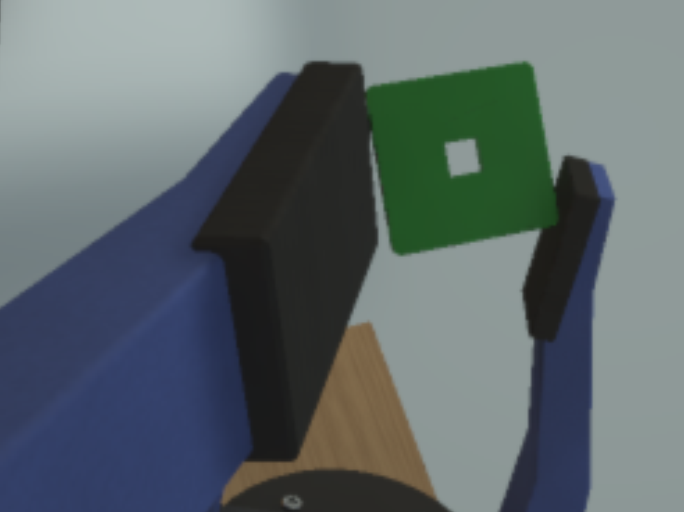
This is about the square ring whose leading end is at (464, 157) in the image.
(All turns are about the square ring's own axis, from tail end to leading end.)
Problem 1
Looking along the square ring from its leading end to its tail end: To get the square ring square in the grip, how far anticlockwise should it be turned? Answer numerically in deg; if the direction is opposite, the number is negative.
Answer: -23
